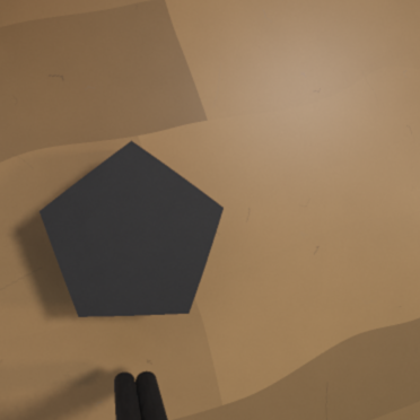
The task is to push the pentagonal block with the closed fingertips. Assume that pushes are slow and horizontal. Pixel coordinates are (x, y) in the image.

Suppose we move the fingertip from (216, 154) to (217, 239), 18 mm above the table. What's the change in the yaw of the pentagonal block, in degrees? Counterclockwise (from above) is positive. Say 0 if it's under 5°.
-27
